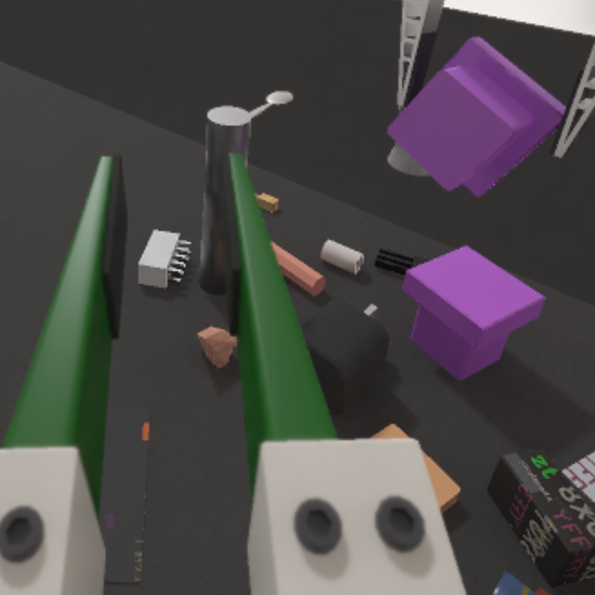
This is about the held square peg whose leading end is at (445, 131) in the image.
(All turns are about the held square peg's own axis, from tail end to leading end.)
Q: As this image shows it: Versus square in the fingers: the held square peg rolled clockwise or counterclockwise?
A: Clockwise
